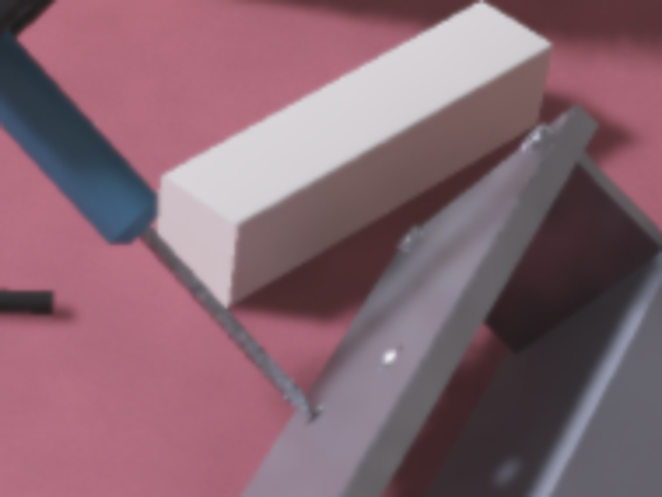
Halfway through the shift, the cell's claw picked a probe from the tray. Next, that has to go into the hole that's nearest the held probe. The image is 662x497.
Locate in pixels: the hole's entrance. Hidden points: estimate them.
(317, 412)
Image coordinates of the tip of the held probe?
(312, 415)
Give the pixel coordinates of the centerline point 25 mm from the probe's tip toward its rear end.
(193, 285)
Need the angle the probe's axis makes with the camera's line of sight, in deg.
85
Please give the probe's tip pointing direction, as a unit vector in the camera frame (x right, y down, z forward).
[0.68, 0.72, 0.14]
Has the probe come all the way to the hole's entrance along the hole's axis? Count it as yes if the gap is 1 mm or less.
Yes
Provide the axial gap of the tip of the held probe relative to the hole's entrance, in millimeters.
0.2
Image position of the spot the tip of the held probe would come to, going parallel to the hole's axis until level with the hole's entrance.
(313, 416)
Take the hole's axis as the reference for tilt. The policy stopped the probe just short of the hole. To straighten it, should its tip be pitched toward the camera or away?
Its tip should be pitched away from the camera.
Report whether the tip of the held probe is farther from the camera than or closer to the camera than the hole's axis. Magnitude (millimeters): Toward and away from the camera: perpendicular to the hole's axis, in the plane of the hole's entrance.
Can't tell exactly from this view: probably between 6.0 mm closer and 5.0 mm farther. A closer look or another angle would help.
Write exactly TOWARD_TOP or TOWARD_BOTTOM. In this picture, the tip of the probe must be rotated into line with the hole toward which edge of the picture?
TOWARD_TOP
